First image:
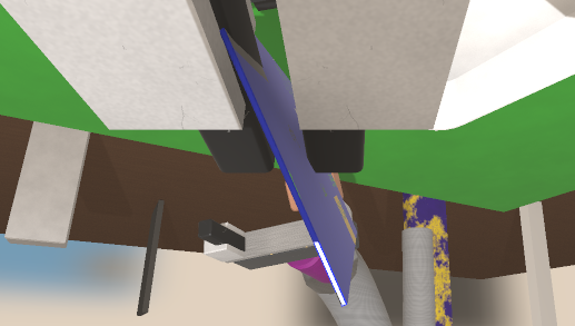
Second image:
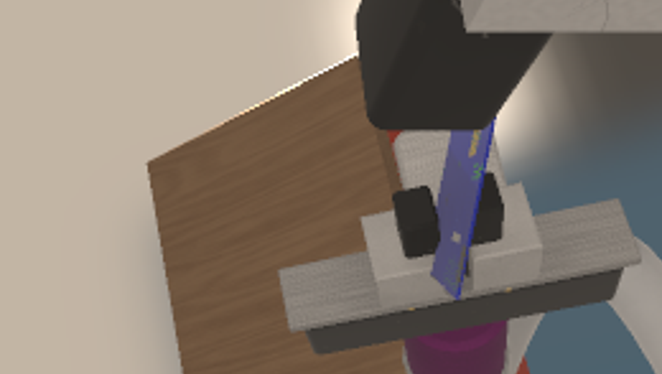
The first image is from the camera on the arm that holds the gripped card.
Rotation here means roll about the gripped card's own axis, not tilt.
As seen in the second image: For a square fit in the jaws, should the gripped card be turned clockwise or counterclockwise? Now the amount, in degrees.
counterclockwise, 24°
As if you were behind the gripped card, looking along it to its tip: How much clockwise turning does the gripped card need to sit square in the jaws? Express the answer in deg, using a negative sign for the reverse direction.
24
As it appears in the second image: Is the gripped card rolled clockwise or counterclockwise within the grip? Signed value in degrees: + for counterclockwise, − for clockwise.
-24
